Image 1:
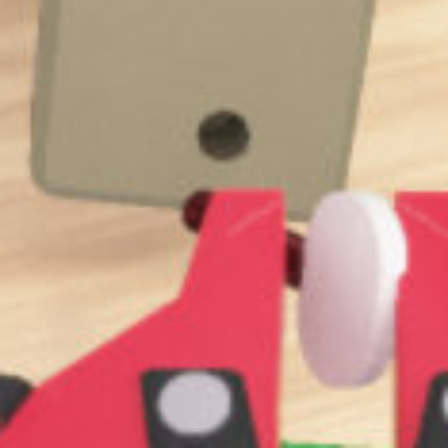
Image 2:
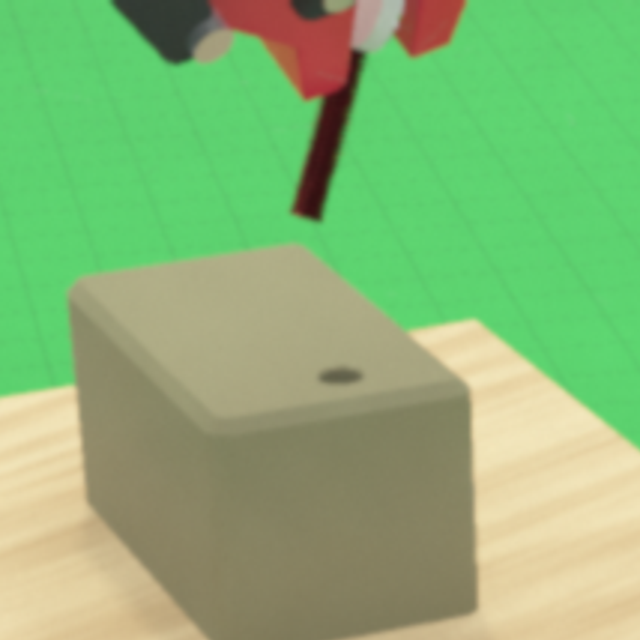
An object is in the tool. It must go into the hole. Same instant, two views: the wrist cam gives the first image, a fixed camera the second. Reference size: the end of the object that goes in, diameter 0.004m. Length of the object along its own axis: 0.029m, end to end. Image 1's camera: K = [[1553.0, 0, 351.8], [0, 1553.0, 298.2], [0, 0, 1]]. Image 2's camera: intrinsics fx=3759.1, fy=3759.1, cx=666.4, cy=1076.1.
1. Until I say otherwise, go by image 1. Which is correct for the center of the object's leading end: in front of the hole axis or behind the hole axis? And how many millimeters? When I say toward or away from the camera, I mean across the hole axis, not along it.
Behind, 0.1 mm

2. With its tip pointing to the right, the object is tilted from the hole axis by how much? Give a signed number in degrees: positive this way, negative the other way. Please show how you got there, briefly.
Tip at [201, 210]
20 mm back along its center line: [325, 276]
If it were straight, that would be at [227, 290]
The difference has a component of 96.1 px to the right
At about 13.56 px/mm, that's 96.1 / 13.56 = 7.1 mm
Its tail end leans asin(7.1 / 20) = 21° that way, so its tip points to the left
Answer: -21
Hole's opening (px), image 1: [223, 137]
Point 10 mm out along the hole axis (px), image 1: [235, 164]
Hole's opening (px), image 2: [340, 375]
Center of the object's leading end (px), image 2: [305, 217]
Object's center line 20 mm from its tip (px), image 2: [357, 31]
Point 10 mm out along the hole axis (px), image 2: [335, 287]
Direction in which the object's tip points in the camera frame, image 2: [-0.30, 0.91, 0.30]
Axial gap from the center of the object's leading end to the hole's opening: 18.9 mm
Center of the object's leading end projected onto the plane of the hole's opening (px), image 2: [315, 386]
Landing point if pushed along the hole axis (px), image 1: [182, 153]

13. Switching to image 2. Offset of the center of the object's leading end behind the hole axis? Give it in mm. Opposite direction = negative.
-3.2
